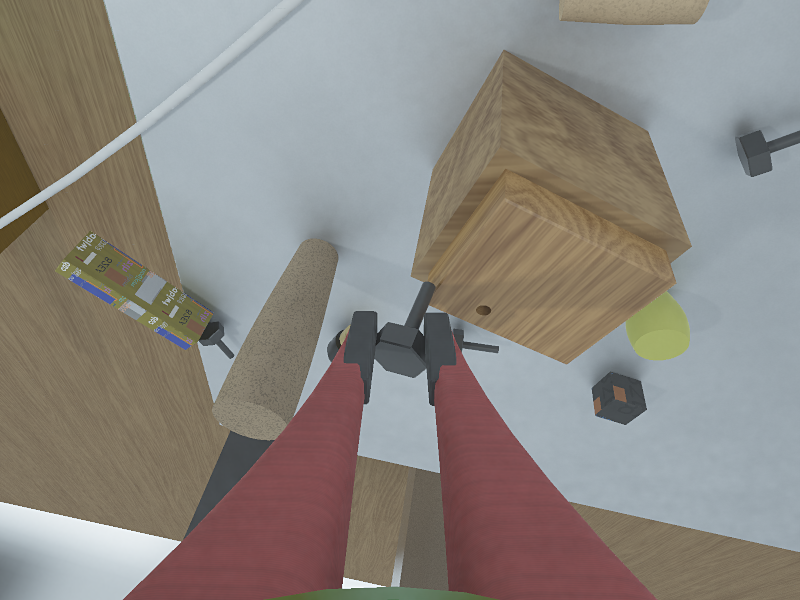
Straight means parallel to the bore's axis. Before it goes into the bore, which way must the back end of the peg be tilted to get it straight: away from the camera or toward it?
The back end must be tilted 4° toward the camera.
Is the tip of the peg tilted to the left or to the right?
The tip is tilted to the right.
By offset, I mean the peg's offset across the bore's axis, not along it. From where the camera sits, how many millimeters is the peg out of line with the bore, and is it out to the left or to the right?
20 mm, to the left
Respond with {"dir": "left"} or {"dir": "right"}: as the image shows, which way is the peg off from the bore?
{"dir": "left"}
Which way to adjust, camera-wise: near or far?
Far.
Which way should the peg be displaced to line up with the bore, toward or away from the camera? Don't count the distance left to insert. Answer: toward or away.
away
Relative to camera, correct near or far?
Far
